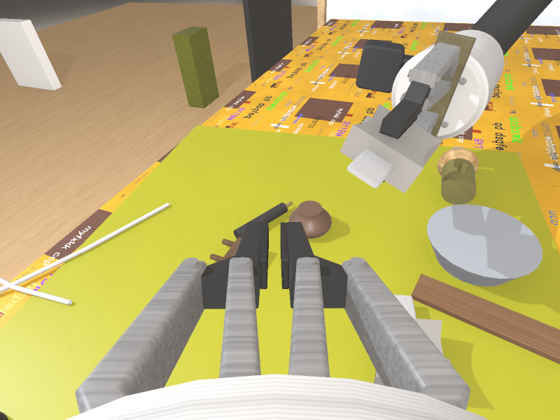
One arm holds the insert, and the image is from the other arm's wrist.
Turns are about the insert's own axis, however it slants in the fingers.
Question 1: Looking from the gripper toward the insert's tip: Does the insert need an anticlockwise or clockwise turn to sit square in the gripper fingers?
Clockwise
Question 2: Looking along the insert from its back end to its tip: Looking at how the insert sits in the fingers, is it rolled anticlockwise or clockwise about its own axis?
Anticlockwise
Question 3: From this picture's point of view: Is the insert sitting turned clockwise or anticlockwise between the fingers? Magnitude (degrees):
13° clockwise
